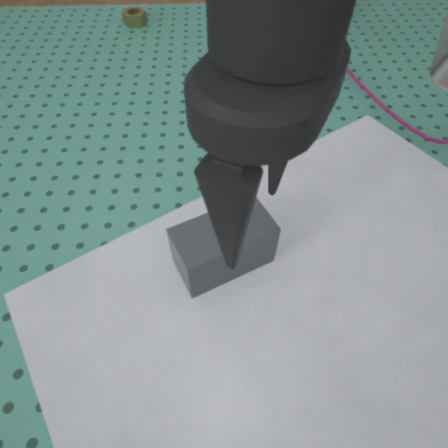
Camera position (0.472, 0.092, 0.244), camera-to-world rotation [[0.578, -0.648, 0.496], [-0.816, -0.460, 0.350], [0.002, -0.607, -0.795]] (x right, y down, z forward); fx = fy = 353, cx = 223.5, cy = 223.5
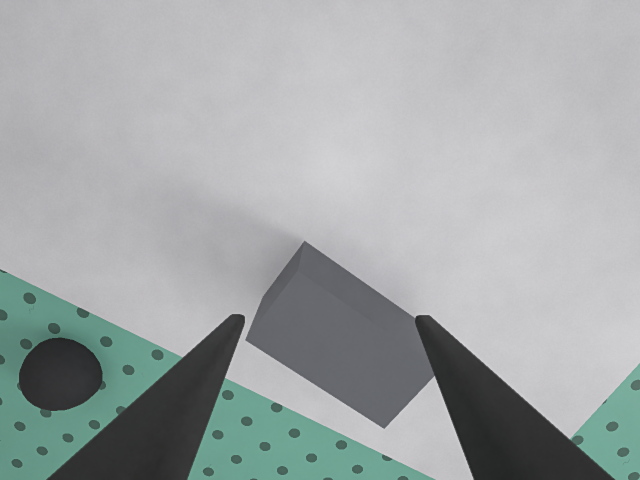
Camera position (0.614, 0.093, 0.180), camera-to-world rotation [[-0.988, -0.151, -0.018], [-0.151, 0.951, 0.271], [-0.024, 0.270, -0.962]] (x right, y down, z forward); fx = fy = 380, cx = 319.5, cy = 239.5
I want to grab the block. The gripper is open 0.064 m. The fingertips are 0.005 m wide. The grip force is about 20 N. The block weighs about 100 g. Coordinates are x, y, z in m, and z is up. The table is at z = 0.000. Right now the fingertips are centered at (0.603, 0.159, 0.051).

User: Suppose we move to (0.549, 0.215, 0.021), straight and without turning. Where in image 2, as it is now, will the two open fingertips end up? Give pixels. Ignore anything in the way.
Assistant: (354, 407) and (484, 408)

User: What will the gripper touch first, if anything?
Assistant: The block

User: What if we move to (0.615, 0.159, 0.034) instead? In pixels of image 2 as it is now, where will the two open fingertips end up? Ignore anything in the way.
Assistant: (224, 295) and (377, 295)

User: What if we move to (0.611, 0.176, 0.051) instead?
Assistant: (219, 354) and (384, 355)

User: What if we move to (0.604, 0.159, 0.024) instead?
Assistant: (255, 290) and (399, 290)

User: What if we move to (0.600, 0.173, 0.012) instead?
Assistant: (264, 307) and (396, 307)

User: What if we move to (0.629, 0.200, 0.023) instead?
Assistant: (193, 360) and (328, 361)

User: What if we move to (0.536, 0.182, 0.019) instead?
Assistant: (392, 350) and (528, 351)

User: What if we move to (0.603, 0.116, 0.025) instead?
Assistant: (268, 196) and (424, 195)
